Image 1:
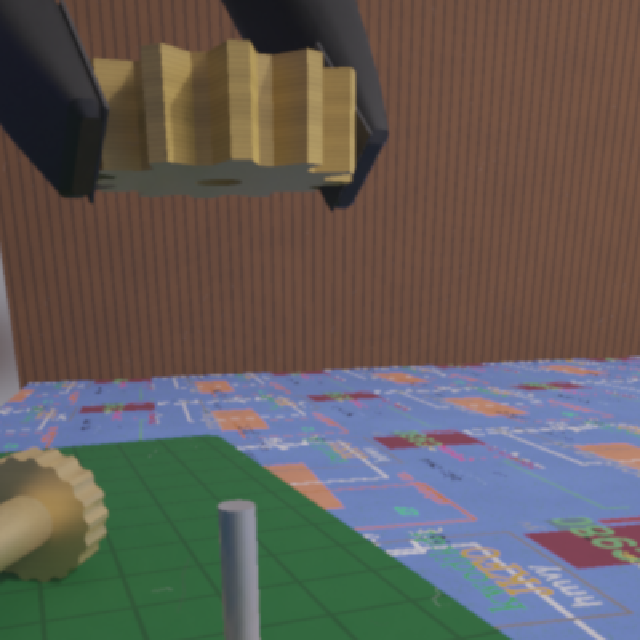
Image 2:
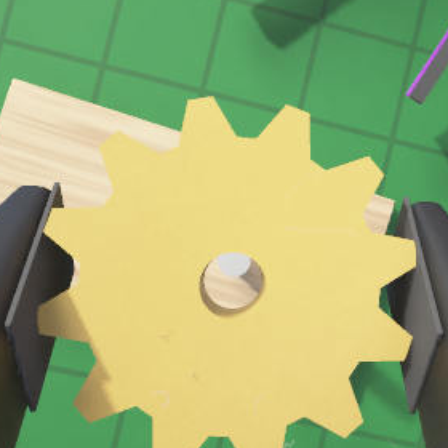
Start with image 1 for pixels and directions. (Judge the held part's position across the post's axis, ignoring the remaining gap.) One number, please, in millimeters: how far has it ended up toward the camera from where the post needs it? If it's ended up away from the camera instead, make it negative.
-1 mm

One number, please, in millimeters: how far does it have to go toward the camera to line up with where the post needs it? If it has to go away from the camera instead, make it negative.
+1 mm

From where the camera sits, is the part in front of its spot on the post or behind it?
behind
